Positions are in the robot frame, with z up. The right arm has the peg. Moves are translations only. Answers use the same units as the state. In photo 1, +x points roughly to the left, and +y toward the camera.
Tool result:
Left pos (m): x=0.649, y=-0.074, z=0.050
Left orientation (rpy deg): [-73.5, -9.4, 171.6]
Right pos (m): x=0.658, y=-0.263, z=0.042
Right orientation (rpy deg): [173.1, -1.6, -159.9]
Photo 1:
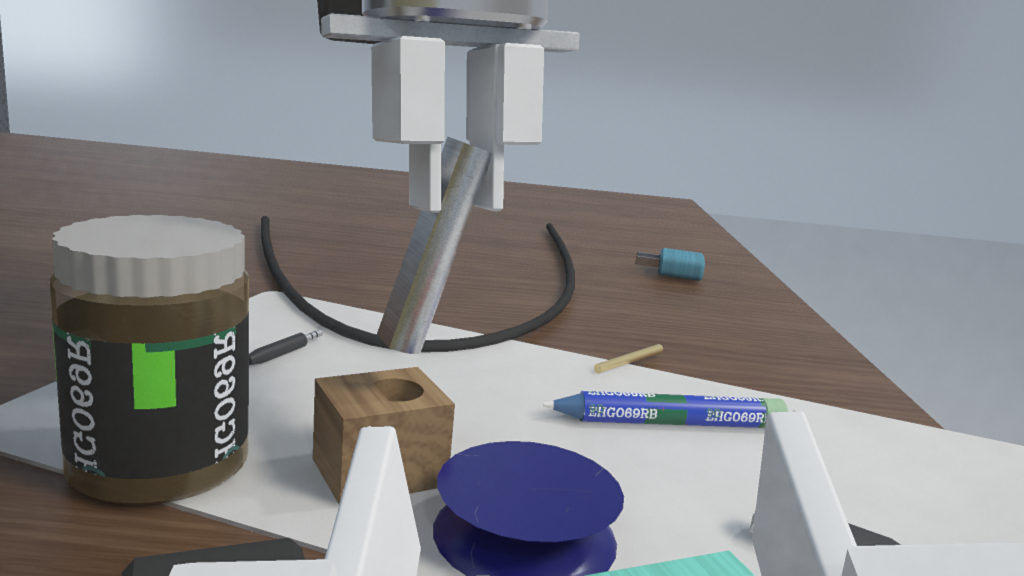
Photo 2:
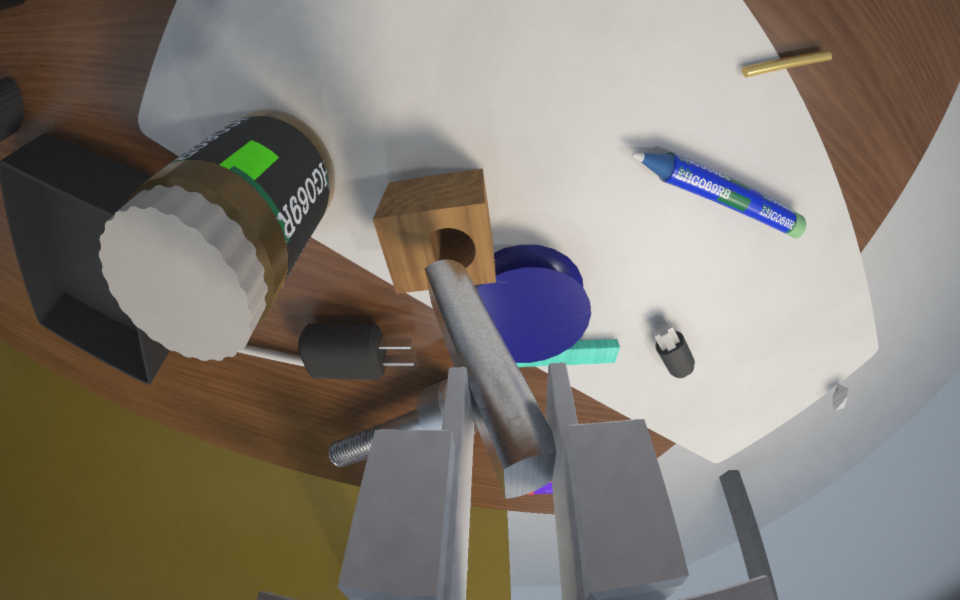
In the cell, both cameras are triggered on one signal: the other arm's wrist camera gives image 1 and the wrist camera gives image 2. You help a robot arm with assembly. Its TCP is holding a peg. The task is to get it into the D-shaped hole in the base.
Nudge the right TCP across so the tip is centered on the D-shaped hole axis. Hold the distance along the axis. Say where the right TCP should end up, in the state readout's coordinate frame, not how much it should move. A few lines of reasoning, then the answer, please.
Now at x=0.658, y=-0.263, z=0.042
Move by x=-0.001, y=-0.001, z=0.000
x: 0.658 - 0.001 = 0.657
y: -0.263 - 0.001 = -0.264
z: 0.042 + 0.000 = 0.042
=> x=0.657, y=-0.264, z=0.042
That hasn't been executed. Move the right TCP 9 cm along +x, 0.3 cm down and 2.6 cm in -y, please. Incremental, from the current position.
x=0.090, y=-0.026, z=-0.003
